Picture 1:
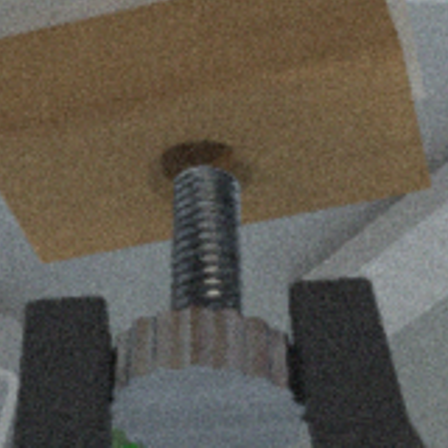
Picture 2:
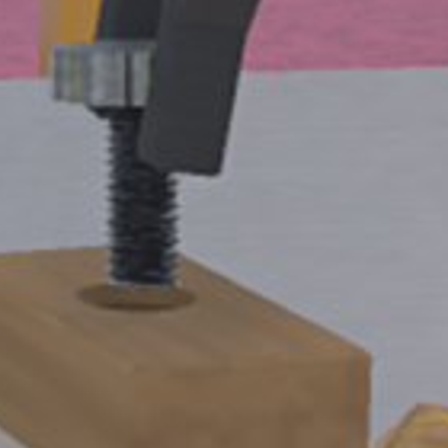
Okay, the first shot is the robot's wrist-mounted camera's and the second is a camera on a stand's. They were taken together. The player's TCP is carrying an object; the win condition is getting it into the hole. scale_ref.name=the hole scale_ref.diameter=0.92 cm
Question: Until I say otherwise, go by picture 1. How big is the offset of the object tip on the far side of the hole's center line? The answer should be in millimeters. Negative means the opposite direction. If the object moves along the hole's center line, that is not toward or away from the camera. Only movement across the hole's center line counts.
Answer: -0.4
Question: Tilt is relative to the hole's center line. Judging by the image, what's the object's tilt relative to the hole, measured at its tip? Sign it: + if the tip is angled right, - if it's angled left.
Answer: 6°
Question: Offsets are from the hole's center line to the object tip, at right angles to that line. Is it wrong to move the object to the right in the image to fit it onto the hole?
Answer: Yes
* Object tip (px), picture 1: (206,184)
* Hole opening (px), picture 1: (199,175)
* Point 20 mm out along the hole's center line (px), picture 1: (217,346)
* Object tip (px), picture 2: (142,283)
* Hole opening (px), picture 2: (135,297)
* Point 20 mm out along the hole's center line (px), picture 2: (140,113)
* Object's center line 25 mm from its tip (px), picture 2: (143,49)
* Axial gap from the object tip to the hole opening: 1.6 mm
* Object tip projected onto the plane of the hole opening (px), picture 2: (141,298)
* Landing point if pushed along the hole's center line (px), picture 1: (205,172)
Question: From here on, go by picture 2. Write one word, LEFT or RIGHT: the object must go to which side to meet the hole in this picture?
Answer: LEFT
